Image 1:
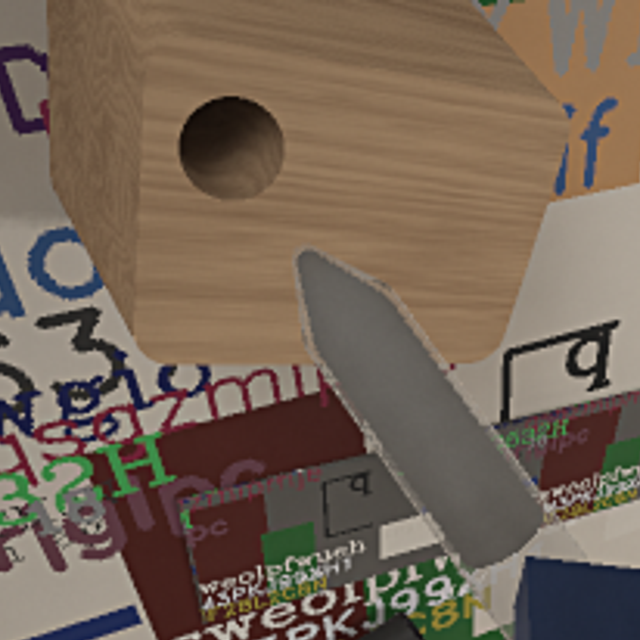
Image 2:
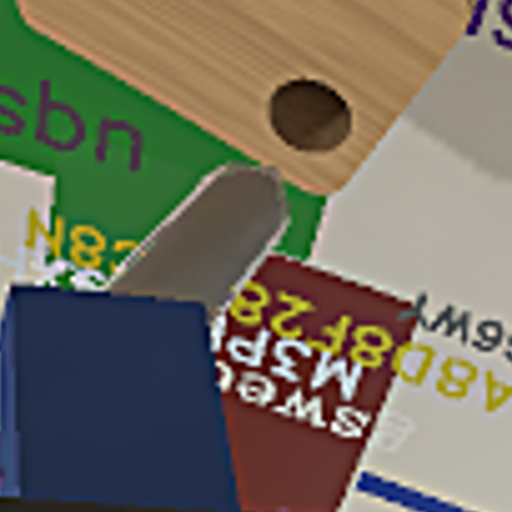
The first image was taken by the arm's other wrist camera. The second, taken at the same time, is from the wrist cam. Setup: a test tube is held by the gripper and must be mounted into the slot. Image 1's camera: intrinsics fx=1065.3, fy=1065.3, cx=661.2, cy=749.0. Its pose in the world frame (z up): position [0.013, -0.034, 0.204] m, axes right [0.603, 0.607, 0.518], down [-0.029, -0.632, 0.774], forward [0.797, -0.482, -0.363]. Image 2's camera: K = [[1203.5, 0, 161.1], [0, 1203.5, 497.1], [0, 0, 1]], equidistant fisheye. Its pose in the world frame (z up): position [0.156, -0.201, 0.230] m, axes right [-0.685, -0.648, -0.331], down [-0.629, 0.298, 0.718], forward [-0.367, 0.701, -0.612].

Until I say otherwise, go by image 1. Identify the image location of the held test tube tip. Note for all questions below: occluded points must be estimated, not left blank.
(303, 255)

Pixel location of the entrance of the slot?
(233, 150)

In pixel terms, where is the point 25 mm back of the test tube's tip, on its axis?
(394, 383)

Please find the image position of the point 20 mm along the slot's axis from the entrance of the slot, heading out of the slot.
(285, 230)

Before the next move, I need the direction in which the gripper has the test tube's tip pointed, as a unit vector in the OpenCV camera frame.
[-0.57, -0.80, 0.20]

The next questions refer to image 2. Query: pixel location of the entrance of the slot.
(309, 116)

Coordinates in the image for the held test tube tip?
(271, 176)

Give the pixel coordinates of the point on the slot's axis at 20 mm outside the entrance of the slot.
(280, 174)

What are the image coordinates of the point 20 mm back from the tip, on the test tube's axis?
(228, 225)

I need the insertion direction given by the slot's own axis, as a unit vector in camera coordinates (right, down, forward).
[0.33, -0.72, 0.61]

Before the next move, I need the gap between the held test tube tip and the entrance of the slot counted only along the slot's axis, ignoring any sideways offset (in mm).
23.7

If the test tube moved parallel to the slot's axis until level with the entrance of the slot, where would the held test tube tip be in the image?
(305, 107)

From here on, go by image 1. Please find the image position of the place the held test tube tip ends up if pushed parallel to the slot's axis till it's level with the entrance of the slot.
(241, 160)

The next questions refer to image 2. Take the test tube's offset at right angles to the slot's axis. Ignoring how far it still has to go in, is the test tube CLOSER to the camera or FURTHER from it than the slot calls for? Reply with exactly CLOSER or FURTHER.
CLOSER

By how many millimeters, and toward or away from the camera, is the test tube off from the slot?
1.4 mm toward the camera.

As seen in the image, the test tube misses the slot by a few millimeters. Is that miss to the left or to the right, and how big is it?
To the left, 1.3 mm

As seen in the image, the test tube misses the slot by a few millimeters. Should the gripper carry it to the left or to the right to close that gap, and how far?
To the right, 1.3 mm

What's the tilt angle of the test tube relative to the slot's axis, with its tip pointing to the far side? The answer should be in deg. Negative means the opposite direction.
7

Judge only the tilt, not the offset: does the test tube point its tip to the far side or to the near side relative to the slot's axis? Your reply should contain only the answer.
far side
